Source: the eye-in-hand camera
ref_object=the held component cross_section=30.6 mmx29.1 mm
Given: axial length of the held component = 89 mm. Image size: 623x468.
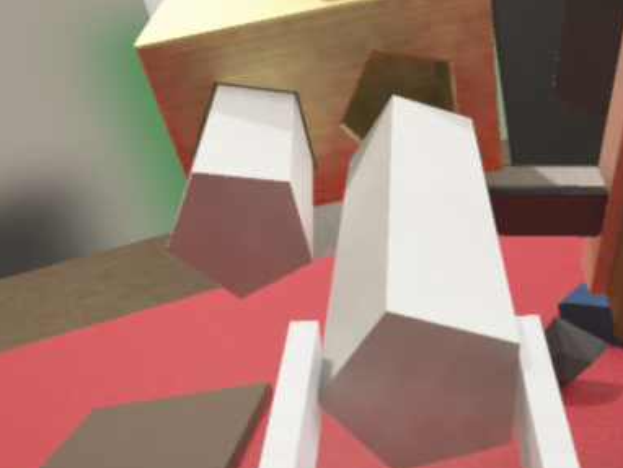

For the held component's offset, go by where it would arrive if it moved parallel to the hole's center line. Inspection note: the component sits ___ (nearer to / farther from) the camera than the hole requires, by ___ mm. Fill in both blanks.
Farther from, 3.6 mm

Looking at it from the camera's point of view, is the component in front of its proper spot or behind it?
behind

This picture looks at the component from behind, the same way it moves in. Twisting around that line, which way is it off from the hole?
Clockwise.

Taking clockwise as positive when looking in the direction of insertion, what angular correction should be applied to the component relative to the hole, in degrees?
-8°

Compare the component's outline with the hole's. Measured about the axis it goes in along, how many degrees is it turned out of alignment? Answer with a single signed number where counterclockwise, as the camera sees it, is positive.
-8 degrees

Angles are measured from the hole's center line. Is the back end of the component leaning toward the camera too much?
Yes

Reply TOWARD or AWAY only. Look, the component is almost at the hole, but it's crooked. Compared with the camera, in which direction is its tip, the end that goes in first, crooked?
AWAY

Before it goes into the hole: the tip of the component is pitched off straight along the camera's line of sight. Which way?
Away from the lens

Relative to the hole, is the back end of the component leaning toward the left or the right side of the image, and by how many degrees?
Toward the left side, 5 degrees

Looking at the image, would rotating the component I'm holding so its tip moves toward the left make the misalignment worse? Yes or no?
No

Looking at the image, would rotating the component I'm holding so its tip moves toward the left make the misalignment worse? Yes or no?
No
